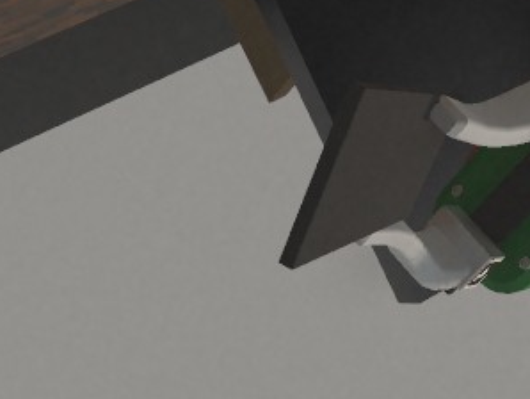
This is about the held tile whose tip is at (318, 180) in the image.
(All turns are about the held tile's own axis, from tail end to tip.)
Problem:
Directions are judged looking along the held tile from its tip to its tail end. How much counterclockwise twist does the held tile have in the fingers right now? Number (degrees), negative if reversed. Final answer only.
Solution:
+17
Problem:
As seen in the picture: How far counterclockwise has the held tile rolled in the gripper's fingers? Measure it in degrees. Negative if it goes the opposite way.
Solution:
+17
